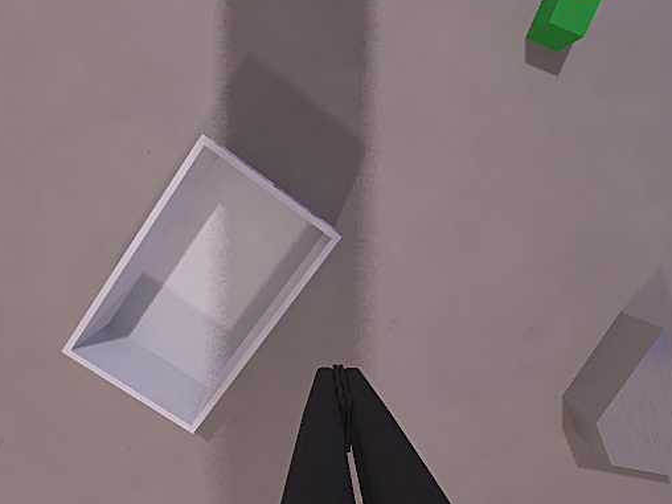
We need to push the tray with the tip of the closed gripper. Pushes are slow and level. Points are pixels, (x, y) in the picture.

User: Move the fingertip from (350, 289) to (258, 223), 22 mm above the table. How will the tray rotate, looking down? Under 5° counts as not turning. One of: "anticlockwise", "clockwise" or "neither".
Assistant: anticlockwise
